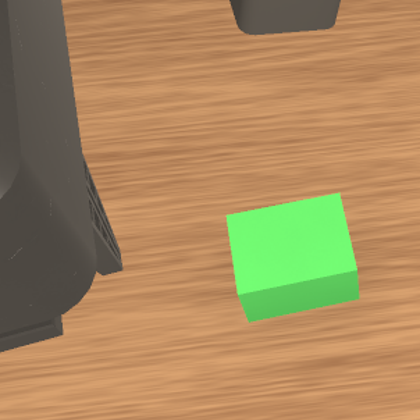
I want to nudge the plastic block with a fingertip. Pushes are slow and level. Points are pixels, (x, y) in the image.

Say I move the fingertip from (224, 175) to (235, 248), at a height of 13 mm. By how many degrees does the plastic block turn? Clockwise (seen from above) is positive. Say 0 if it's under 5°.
-23
